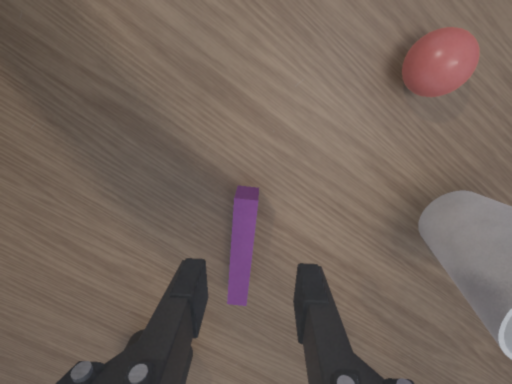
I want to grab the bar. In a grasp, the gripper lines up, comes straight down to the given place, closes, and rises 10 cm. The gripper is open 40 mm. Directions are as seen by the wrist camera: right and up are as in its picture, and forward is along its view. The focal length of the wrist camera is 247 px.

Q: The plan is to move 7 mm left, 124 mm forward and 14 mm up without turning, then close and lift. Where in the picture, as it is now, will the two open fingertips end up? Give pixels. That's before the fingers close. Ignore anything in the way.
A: [225, 219] and [267, 221]

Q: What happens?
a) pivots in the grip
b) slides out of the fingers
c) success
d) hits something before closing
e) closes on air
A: c

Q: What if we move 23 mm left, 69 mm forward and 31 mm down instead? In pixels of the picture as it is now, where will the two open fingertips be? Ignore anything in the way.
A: [194, 288] and [248, 290]

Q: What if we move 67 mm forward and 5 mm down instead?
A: [225, 254] and [280, 256]

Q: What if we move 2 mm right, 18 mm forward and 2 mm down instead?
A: [217, 271] and [292, 274]
